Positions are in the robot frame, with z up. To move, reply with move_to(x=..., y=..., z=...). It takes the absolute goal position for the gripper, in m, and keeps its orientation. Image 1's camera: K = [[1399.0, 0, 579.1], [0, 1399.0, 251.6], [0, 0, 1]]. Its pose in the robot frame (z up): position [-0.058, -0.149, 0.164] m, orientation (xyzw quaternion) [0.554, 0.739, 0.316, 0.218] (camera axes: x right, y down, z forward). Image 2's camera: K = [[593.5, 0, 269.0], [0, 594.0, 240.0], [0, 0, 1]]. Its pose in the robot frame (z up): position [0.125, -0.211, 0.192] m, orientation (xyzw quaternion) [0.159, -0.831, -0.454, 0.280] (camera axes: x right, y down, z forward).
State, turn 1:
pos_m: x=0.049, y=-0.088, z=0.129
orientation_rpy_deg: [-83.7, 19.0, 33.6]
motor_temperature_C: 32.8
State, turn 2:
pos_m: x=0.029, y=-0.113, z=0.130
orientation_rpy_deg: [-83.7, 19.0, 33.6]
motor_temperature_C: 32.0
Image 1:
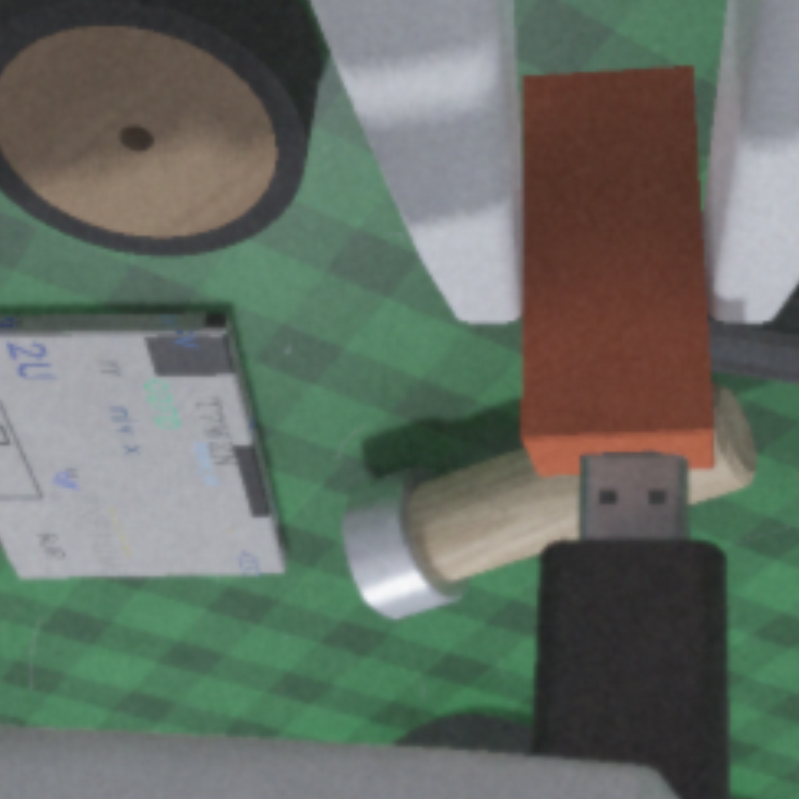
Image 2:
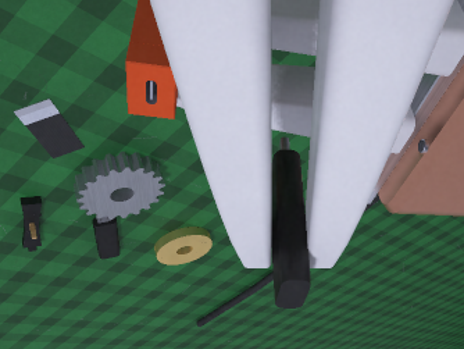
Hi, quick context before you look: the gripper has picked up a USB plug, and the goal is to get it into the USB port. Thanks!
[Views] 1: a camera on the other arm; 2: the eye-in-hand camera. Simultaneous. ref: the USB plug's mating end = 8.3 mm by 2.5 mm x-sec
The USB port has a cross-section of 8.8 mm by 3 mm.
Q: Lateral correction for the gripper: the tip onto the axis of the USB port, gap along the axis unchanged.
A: move_to(x=0.062, y=-0.102, z=0.117)
